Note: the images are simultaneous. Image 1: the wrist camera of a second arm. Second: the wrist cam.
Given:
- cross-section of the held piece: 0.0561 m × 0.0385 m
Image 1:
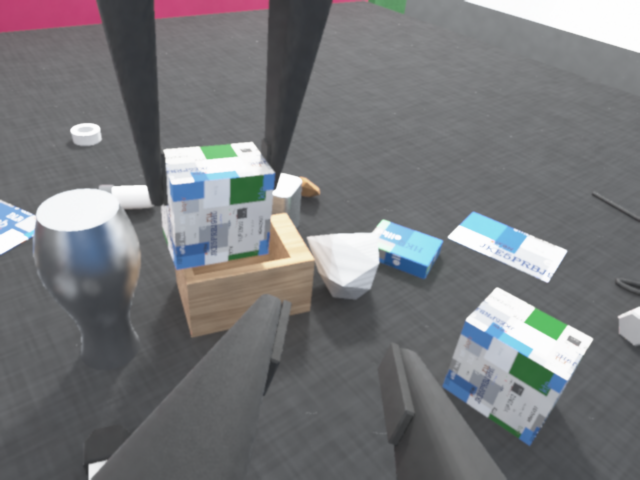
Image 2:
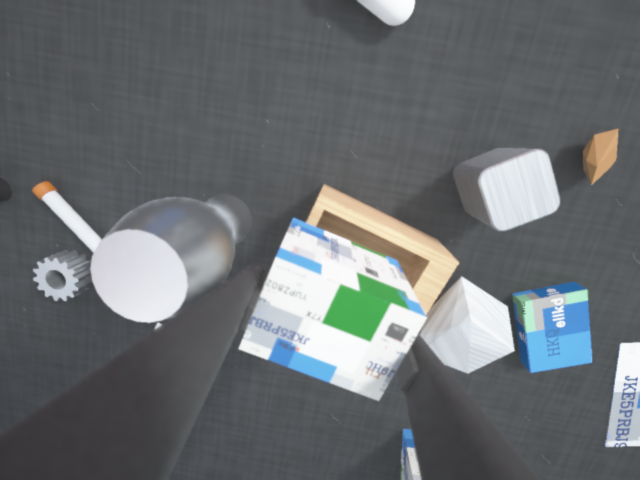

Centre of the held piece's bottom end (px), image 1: (215, 243)
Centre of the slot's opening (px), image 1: (235, 245)
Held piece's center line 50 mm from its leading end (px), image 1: (215, 172)
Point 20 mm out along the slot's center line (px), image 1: (234, 220)
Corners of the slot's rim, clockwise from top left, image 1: (181, 233), (270, 220), (291, 257), (194, 275)
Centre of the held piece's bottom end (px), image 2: (330, 272)
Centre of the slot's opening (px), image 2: (358, 270)
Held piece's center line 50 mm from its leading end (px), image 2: (330, 323)
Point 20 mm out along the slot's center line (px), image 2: (359, 285)
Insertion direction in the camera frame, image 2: [0.07, -0.27, 0.96]
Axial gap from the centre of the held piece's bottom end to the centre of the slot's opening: 8 mm
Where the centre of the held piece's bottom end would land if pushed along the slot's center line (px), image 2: (331, 267)
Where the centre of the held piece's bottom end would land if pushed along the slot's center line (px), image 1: (215, 253)

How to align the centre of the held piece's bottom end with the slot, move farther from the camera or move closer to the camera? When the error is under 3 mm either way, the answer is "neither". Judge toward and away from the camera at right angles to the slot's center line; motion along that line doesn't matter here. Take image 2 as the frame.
neither

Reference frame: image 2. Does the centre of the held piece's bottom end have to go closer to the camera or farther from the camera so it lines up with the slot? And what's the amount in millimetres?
Farther, 2 mm

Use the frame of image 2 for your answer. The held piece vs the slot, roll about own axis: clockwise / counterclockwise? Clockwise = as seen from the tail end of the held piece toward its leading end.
Counterclockwise

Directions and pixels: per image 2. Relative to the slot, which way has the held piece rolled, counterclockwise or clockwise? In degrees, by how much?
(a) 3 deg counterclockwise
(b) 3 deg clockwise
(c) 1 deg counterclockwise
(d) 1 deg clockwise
a

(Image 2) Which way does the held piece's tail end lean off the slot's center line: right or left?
Right

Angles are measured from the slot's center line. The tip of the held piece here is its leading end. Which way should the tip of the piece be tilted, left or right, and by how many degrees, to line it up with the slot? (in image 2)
Right, 2 degrees

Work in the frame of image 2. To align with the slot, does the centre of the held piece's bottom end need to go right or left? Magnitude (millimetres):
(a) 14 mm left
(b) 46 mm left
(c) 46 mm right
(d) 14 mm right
d

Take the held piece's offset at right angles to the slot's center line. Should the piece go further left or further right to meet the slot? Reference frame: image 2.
right

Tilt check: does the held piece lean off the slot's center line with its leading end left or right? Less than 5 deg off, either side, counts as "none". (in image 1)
none

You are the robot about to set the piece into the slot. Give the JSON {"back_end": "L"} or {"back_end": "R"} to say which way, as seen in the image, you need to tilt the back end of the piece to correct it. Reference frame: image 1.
{"back_end": "L"}

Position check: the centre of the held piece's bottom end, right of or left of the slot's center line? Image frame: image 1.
Left
